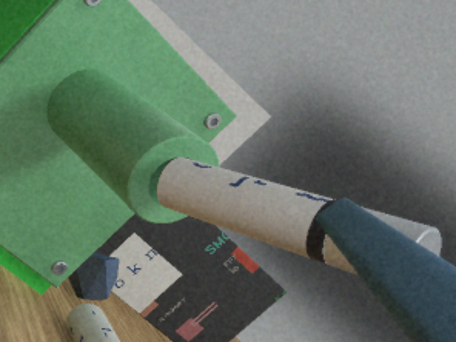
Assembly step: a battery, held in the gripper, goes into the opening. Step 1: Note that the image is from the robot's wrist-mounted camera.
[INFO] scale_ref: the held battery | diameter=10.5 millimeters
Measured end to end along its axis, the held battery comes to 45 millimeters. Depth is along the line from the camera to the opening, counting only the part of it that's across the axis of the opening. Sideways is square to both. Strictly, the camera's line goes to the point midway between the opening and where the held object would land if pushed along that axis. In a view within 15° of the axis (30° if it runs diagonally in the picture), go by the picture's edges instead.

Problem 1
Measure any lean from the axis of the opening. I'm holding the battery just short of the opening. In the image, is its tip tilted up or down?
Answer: Down
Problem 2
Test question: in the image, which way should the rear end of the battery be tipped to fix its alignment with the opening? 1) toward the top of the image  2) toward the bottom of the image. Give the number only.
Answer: 2
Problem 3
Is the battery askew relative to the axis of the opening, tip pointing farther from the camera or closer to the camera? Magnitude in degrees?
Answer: closer, 13°
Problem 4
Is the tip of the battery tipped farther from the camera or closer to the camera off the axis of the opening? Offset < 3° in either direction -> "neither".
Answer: closer
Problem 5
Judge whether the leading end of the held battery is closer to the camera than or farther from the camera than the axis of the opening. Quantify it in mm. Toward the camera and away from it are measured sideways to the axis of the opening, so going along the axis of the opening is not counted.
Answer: closer, 1.9 mm
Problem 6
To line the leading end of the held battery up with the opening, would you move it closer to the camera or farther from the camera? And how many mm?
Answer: farther, 1.9 mm
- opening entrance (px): [174, 181]
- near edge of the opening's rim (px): [157, 167]
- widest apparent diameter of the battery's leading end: 51 px
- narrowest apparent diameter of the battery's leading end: 30 px
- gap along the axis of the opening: 2.0 mm
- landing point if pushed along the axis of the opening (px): [167, 177]
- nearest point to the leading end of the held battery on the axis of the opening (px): [179, 186]
